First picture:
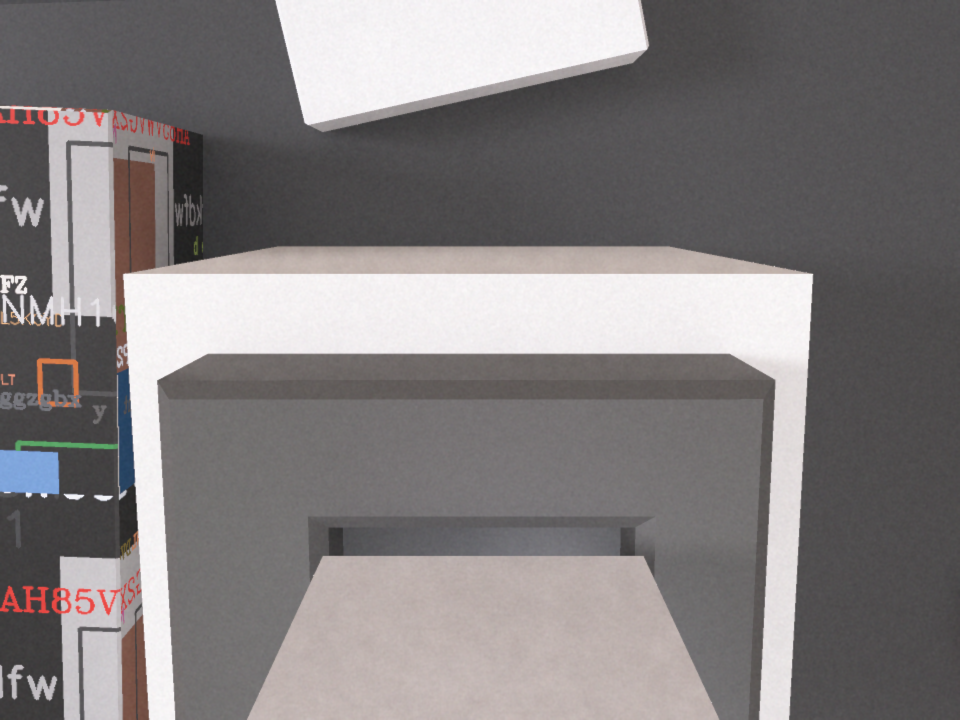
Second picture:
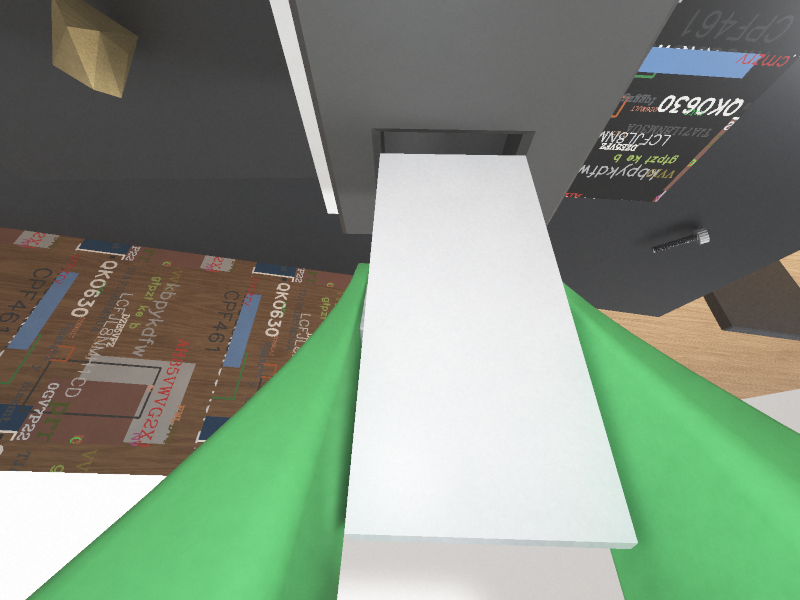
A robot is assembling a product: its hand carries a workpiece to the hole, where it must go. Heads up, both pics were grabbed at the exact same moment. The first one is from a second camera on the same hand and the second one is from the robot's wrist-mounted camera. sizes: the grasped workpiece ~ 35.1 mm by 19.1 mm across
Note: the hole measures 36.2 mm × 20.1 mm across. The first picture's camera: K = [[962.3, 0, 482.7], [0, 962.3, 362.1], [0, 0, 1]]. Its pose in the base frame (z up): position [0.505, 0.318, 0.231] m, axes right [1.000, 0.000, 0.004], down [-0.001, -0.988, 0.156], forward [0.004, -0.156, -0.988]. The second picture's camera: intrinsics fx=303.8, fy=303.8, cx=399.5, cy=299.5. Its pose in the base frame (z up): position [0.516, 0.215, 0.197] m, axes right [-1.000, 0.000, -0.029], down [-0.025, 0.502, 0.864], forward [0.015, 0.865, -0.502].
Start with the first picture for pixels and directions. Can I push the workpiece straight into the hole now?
Yes. It's lined up and straight, so slide it straight in.
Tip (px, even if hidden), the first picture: (483, 635)
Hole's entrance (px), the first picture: (482, 615)
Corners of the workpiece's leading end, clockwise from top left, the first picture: (330, 559), (635, 559), (632, 708), (334, 708)
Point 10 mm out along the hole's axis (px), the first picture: (482, 654)
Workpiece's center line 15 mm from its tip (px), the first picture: (483, 702)
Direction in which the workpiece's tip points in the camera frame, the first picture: [0.00, -0.16, 0.99]
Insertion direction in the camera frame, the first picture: [0.00, -0.16, 0.99]
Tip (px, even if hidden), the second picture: (447, 185)
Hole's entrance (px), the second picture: (446, 172)
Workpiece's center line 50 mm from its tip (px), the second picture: (461, 365)
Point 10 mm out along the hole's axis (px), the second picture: (448, 197)
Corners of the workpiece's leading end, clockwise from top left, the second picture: (383, 154), (521, 156), (500, 211), (386, 209)
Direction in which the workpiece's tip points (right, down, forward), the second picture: [0.03, -0.86, 0.50]
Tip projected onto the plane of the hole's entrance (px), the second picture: (446, 172)
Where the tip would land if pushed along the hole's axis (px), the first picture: (482, 615)
